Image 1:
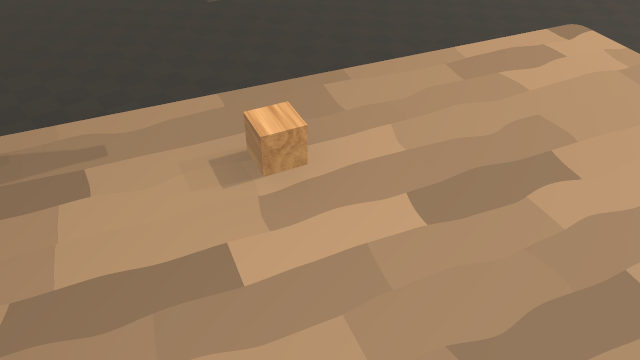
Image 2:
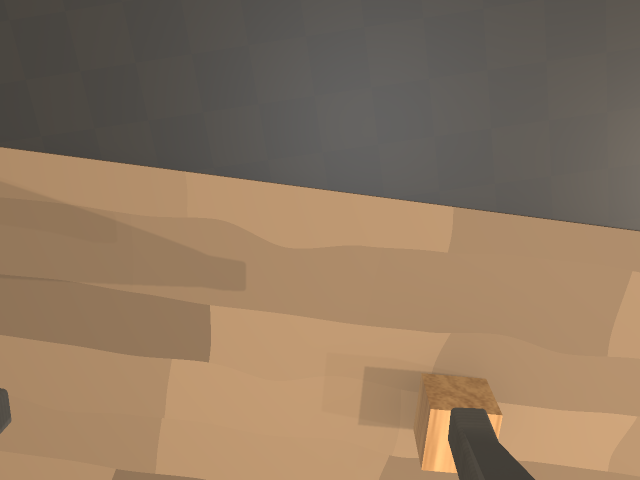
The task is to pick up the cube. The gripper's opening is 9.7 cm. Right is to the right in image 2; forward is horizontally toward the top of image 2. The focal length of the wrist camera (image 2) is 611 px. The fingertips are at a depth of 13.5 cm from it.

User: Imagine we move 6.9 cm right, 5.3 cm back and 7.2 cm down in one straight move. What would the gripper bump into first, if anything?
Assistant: The table
